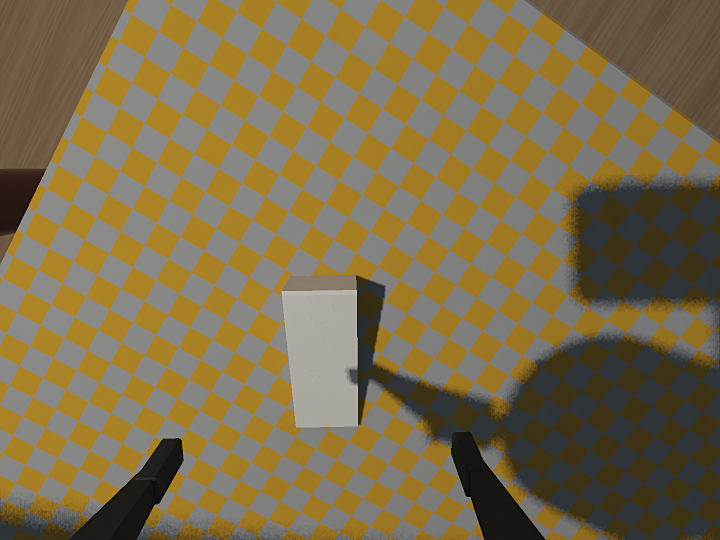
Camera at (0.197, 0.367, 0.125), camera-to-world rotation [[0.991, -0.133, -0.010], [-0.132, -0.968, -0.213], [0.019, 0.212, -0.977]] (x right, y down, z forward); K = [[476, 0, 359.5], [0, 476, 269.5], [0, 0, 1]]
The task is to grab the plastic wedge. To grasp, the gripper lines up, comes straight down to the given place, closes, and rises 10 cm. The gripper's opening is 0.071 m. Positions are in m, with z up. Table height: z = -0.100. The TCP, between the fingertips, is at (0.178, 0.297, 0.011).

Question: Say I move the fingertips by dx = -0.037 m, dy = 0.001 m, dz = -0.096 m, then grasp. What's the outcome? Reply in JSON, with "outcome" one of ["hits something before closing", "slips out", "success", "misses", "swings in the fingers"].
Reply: {"outcome": "hits something before closing"}

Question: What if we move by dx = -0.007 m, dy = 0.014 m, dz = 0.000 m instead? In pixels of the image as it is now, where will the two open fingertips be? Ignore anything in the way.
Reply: (144, 406) and (418, 400)

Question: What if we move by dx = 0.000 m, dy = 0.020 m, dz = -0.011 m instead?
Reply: (181, 362) and (436, 357)

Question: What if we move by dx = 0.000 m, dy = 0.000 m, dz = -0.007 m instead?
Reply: (192, 434) and (445, 429)

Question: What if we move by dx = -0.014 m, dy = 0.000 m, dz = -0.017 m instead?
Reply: (154, 423) and (392, 418)

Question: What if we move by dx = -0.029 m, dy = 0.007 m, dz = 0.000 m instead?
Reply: (69, 440) and (340, 434)

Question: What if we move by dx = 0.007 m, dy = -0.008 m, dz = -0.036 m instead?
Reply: (244, 405) and (452, 401)

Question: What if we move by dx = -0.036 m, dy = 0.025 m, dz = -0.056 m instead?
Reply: (124, 314) and (316, 311)
